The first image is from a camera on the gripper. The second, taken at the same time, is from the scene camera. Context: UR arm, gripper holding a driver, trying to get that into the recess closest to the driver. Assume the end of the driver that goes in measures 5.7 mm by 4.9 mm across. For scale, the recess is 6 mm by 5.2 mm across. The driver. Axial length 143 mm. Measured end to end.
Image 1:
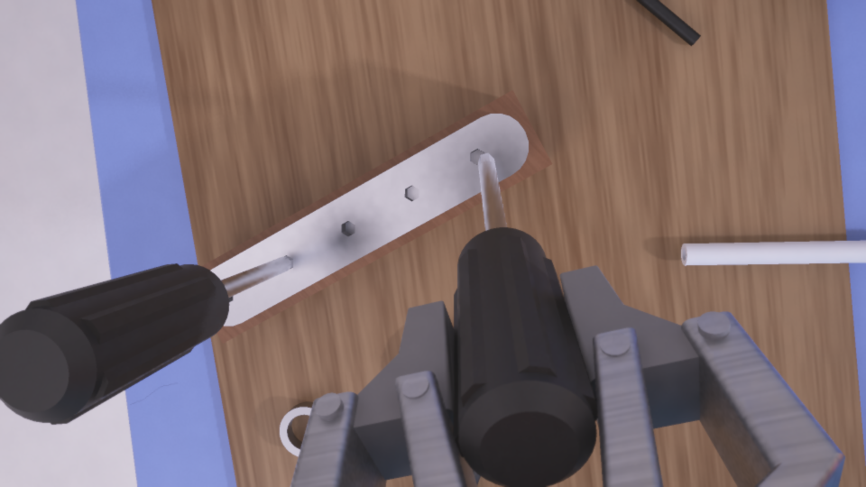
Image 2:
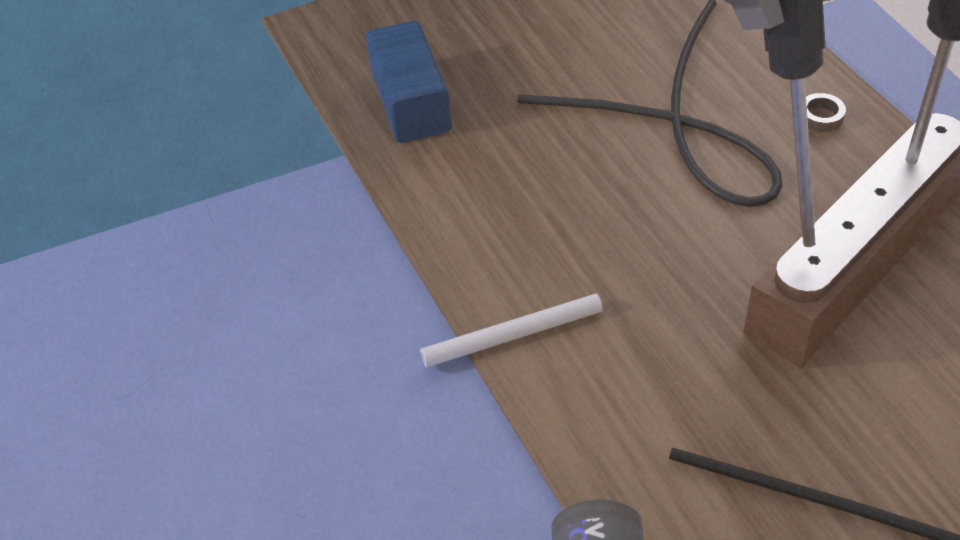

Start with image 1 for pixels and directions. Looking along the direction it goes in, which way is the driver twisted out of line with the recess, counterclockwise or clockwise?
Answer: It's twisted 14° clockwise out of line.
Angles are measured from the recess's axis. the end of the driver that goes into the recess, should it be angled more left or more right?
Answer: right
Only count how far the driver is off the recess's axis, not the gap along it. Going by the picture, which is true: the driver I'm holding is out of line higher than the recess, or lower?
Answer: lower
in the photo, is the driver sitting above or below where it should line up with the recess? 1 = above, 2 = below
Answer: 2
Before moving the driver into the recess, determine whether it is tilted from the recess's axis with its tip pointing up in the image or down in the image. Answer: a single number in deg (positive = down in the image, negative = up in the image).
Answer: -18
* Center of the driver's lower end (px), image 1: (486, 160)
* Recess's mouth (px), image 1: (477, 156)
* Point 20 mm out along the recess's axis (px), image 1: (475, 155)
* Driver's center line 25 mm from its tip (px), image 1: (489, 184)
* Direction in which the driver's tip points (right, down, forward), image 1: [0.03, -0.41, 0.91]
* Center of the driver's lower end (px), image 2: (809, 244)
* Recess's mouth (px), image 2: (814, 260)
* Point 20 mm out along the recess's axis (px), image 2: (821, 228)
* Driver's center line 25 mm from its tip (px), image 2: (805, 194)
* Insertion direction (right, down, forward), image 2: [0.05, 0.66, 0.75]
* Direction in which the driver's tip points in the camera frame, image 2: [0.21, 0.83, 0.52]
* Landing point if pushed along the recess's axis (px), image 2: (805, 259)
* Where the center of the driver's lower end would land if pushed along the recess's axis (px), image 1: (486, 160)
